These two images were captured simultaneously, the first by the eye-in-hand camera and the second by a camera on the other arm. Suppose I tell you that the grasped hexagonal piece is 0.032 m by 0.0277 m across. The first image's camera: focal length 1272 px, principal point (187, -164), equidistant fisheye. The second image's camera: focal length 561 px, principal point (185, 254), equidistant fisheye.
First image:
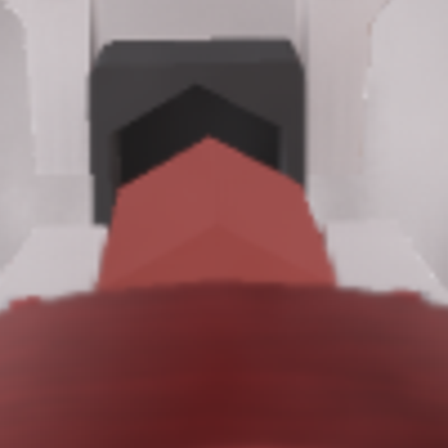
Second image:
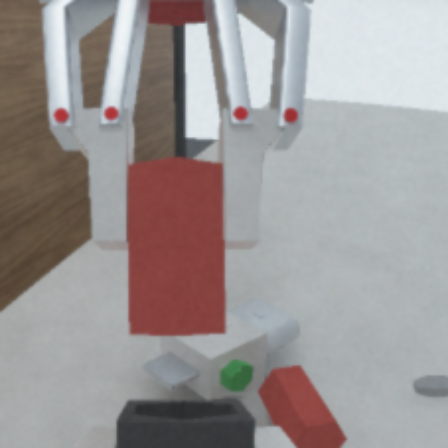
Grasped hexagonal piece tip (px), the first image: (211, 238)
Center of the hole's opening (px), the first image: (198, 181)
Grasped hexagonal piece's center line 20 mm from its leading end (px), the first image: (213, 277)
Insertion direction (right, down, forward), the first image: [0.01, 0.00, 1.00]
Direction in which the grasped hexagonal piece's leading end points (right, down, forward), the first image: [0.00, 0.03, 1.00]
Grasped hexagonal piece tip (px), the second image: (177, 332)
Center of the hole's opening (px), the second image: (184, 409)
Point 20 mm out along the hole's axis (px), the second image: (184, 342)
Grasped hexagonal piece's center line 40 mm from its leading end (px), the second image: (175, 200)
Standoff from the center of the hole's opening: 23 mm
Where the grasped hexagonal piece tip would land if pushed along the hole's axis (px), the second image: (177, 408)
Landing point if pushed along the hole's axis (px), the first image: (211, 196)

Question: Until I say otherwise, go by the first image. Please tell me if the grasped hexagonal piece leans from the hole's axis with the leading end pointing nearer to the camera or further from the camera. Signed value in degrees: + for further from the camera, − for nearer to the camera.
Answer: 2

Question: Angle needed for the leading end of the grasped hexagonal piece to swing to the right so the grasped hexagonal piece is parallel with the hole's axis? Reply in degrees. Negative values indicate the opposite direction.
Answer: 1

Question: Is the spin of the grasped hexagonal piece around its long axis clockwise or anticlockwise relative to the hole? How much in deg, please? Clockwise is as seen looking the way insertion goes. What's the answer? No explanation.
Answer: 0 deg

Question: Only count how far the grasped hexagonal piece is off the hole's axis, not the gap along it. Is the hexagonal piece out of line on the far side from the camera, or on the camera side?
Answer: On the far side from the camera, 3 mm.

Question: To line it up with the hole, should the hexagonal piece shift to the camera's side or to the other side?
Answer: the camera's side
